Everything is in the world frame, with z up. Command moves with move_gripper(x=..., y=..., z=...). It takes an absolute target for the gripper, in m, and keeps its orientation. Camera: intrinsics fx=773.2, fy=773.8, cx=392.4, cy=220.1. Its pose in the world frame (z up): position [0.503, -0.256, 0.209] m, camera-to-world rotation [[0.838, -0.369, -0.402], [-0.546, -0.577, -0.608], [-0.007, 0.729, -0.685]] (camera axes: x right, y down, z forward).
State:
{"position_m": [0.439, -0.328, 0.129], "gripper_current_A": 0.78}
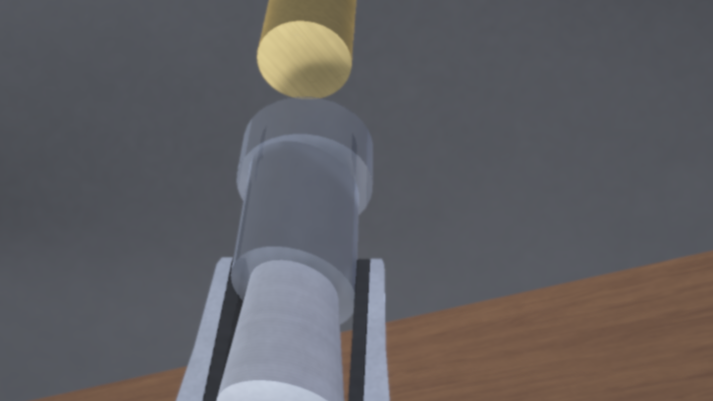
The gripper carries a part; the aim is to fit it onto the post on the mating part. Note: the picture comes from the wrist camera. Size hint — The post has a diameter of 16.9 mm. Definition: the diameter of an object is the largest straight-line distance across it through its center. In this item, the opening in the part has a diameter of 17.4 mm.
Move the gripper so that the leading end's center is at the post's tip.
move_gripper(x=0.444, y=-0.319, z=0.118)
